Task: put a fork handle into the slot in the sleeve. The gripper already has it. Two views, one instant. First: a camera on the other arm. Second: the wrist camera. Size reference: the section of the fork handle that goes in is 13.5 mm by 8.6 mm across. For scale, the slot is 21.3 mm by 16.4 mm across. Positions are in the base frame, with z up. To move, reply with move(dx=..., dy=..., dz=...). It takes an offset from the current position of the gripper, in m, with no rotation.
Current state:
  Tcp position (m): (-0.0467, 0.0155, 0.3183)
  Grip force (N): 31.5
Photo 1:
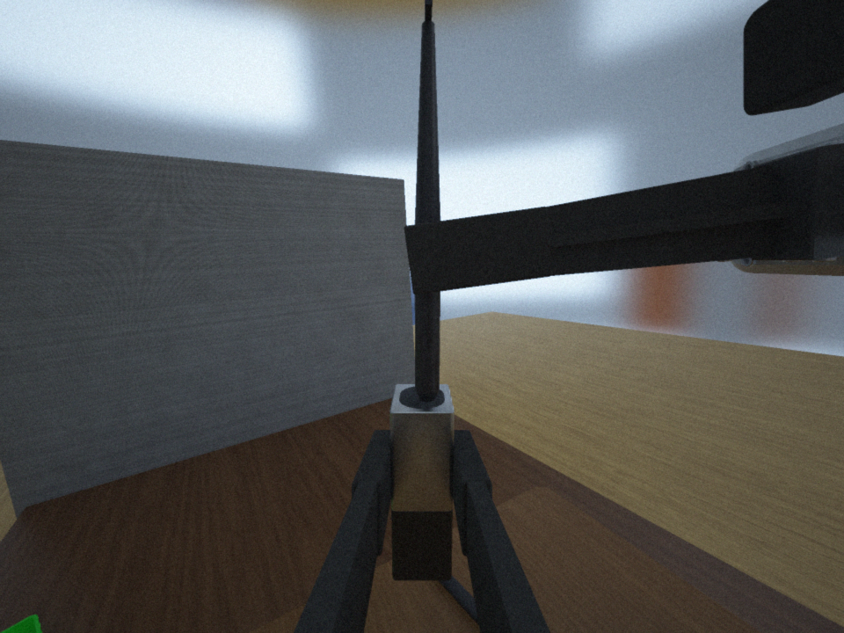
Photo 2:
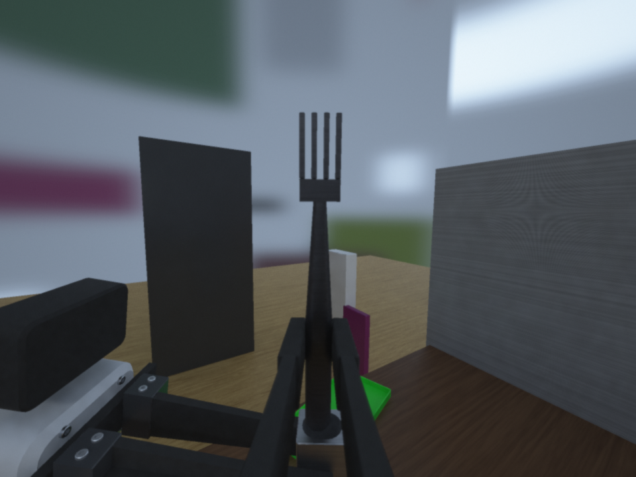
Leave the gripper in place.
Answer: move(dx=0.0000, dy=0.0000, dz=0.0000)
